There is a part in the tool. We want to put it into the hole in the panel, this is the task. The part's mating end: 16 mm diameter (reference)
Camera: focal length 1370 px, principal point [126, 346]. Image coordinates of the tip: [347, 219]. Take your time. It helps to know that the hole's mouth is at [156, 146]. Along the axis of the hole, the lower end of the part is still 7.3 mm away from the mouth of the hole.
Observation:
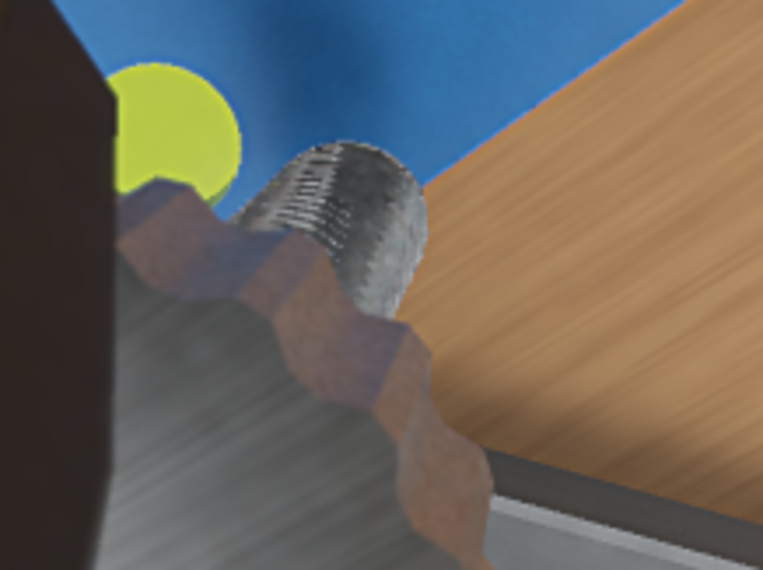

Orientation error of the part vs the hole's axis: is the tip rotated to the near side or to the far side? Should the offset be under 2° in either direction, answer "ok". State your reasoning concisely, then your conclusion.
If it were straight, the part would be seen about 20° from end-on
It's seen about 16° from end-on
Its rear end leans 20 - 16 = 4° to the near side, so its tip points to the far side
=> Far side
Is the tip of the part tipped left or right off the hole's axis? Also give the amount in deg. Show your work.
Tip at [347, 219]
50 mm back along its center line: [215, 401]
If it were straight, that would be at [309, 482]
The difference has a component of 116.9 px left
At about 15.66 px/mm, that's 116.9 / 15.66 = 7.5 mm
Its rear end leans asin(7.5 / 50) = 9° that way, so its tip points right
=> Right, 9°
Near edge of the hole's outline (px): [181, 68]
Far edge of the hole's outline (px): [133, 221]
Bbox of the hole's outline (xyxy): [75, 63, 240, 226]
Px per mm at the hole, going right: 9.7
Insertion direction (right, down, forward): [0.19, -0.42, 0.89]
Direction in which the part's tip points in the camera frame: [0.31, -0.32, 0.90]
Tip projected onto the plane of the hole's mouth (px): [350, 194]
